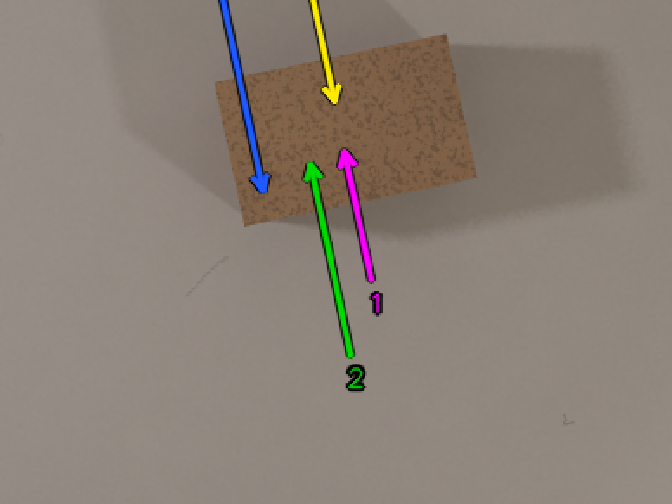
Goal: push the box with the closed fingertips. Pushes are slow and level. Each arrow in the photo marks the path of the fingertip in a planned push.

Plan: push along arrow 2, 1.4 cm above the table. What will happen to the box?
It slides, and turns clockwise by about 35° (seen from above).

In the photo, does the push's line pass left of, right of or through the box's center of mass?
Left of it

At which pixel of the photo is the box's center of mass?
(341, 130)

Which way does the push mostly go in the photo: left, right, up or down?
up
